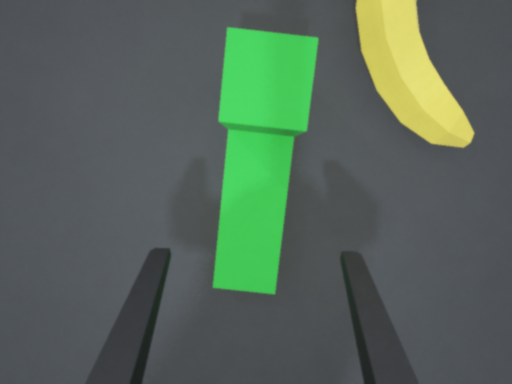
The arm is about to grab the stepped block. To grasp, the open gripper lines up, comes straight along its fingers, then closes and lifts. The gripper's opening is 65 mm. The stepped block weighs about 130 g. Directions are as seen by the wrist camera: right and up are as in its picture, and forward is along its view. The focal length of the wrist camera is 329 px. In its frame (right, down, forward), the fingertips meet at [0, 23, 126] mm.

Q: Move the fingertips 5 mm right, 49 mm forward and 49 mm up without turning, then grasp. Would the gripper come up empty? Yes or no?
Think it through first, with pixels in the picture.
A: Open fingertips: [204, 142] and [326, 145]
Their height above the table: 26 mm
Way in: clear.
Between the pads: nothing. They close 4 mm to the side of it.
Answer: Yes
